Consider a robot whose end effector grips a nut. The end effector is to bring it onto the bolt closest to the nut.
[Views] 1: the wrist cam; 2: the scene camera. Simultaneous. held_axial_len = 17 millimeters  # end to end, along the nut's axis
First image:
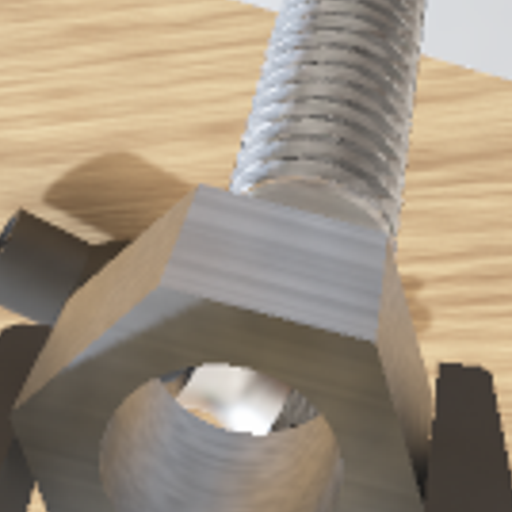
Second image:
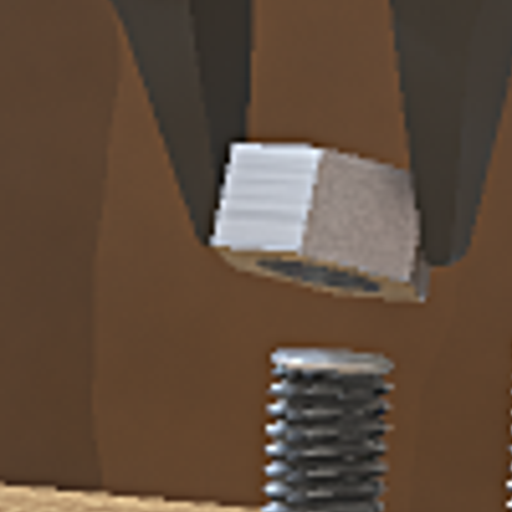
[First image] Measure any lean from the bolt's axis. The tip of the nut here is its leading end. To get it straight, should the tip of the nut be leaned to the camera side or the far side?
Lean it 15° to the camera side.

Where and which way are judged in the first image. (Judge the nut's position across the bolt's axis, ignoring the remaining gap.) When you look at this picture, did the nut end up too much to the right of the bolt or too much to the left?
left
